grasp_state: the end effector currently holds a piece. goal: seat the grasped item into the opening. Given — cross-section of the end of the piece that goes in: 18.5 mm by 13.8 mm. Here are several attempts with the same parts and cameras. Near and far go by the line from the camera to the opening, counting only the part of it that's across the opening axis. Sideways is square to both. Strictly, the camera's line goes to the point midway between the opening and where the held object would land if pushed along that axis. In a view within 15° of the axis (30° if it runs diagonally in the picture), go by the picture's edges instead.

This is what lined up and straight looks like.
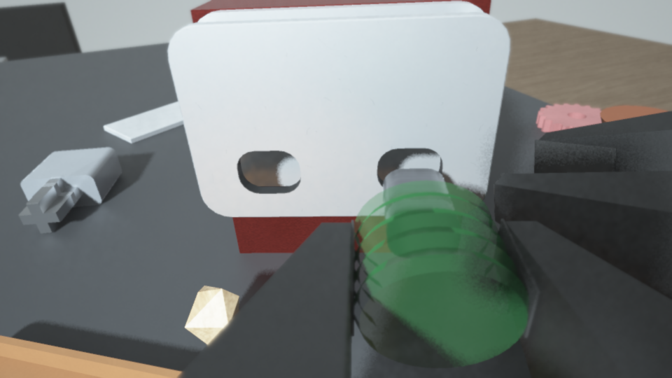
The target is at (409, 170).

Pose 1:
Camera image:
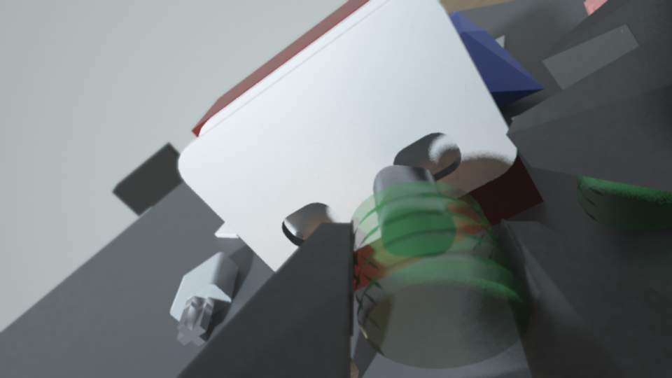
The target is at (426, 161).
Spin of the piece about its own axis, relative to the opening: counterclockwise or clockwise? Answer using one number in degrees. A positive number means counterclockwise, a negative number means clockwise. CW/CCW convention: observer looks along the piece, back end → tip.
-41

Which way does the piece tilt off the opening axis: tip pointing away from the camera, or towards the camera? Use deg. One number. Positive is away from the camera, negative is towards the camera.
-3

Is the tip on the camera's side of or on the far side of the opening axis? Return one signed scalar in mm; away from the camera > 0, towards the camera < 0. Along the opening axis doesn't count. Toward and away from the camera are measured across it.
0

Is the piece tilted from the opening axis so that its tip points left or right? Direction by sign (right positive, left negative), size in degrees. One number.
-4
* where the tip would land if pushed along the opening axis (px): (400, 168)
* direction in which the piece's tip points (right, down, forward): [-0.03, -0.55, 0.84]

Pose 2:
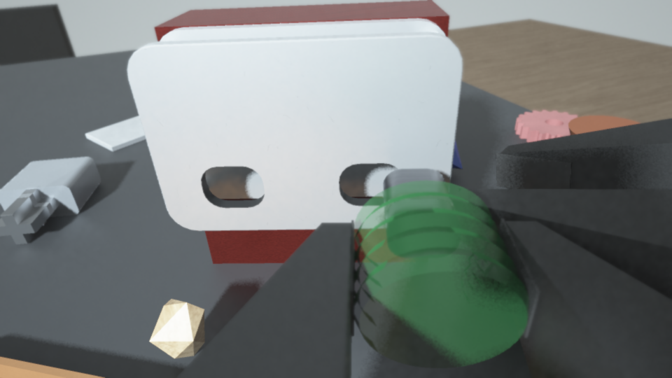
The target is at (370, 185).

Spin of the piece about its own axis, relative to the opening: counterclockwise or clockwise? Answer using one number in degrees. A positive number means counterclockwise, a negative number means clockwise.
0

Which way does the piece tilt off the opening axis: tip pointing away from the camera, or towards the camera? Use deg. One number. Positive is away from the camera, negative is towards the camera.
0

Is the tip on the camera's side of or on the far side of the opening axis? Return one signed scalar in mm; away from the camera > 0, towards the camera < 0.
-3

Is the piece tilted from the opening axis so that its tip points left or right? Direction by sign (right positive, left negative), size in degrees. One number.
1
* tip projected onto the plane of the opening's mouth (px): (409, 172)
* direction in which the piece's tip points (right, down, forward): [0.05, -0.52, 0.86]

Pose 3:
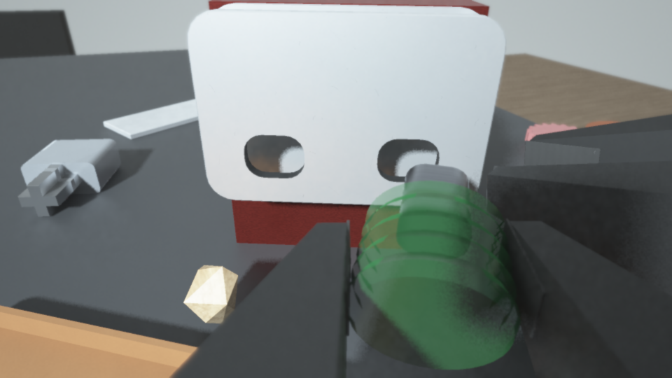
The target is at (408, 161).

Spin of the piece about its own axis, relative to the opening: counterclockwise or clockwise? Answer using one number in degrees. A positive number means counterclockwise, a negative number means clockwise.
-1

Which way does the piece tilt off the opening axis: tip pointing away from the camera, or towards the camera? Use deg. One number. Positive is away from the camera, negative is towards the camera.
-3

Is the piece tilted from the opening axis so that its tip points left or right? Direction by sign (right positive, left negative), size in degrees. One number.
12
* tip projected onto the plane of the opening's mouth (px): (426, 157)
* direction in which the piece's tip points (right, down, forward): [0.22, -0.56, 0.80]

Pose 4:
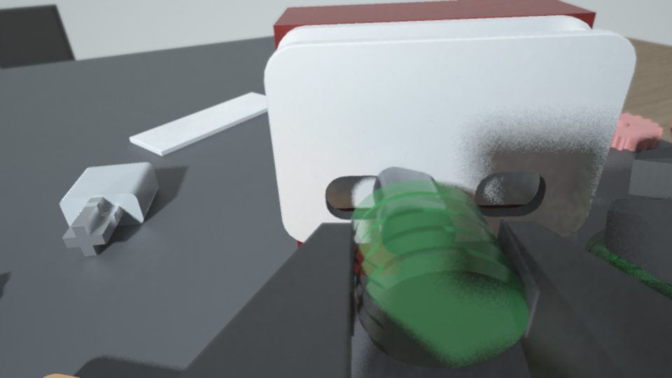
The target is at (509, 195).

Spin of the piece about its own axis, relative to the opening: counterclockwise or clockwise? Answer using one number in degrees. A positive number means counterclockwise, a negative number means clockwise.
-16

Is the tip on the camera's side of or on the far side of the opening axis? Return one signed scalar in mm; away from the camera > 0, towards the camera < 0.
-17

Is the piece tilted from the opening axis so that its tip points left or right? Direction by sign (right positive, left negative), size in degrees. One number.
-3
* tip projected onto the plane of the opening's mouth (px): (402, 186)
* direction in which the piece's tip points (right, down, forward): [-0.03, -0.51, 0.86]

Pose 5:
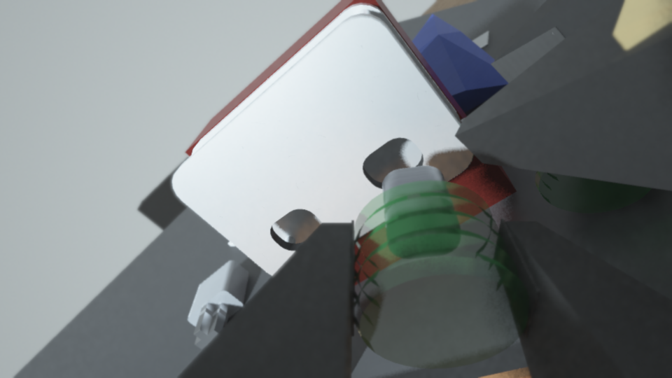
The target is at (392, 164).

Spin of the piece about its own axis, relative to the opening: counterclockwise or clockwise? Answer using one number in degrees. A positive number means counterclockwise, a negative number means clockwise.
-30

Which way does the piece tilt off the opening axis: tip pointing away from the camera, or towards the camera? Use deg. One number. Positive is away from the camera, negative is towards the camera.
-1

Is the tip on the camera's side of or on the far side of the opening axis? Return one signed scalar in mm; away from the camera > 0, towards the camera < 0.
-3
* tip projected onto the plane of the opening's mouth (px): (406, 155)
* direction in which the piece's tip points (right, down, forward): [0.05, -0.53, 0.85]

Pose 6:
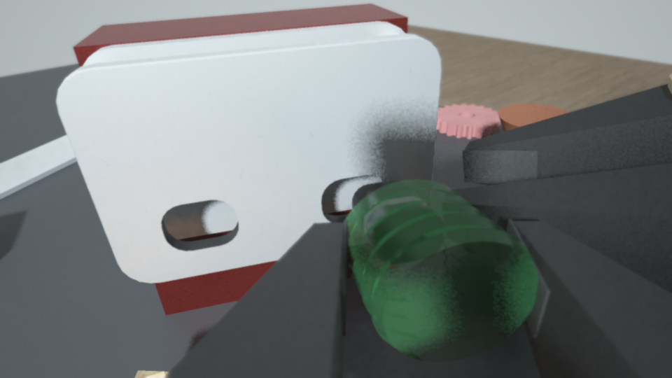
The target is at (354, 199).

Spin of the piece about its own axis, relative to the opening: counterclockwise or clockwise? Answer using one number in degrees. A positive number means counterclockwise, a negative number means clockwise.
-1

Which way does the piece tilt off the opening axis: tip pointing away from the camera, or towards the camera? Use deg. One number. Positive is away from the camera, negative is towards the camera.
8

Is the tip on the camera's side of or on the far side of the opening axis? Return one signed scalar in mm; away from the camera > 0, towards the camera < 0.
4
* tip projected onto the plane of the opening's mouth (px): (377, 197)
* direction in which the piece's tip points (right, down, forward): [-0.21, -0.35, 0.91]

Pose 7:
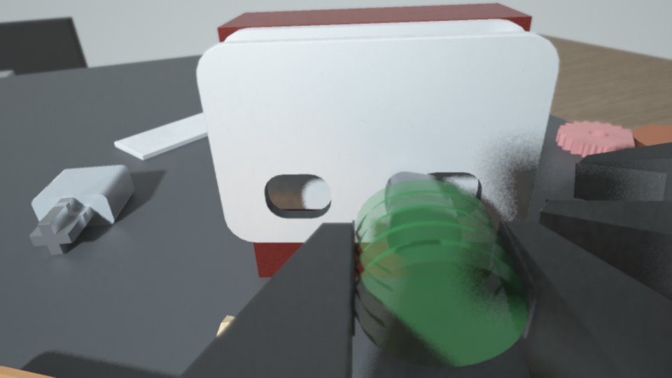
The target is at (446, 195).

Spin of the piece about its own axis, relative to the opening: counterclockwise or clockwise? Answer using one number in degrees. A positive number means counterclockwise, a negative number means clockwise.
-10

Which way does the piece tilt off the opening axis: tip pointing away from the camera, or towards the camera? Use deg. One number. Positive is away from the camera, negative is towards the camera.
2

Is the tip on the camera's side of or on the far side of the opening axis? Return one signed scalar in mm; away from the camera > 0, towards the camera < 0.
-5

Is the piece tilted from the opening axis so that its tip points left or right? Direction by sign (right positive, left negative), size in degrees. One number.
0
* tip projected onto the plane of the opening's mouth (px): (414, 190)
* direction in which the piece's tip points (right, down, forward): [0.07, -0.46, 0.88]
